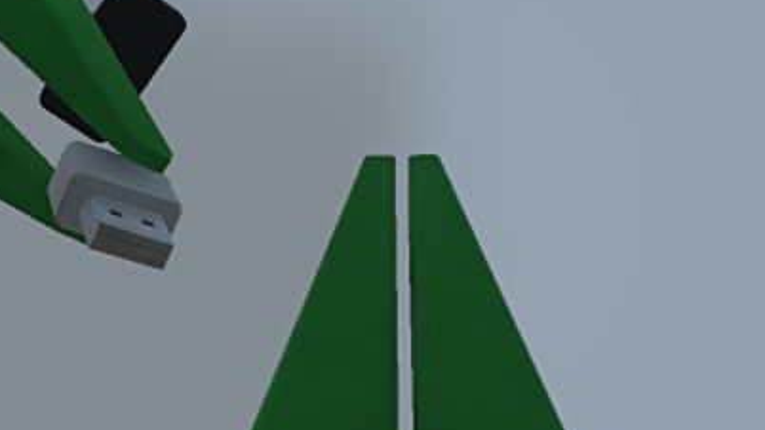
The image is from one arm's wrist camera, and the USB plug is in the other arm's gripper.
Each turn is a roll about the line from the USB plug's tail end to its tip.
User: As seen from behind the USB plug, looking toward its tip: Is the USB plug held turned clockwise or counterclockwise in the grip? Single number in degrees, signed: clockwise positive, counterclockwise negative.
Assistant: 13.5
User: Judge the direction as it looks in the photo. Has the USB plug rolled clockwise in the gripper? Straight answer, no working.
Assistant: no
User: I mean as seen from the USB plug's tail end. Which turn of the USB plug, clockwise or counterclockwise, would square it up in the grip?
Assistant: counterclockwise
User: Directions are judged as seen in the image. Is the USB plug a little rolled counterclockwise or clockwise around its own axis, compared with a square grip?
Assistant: counterclockwise
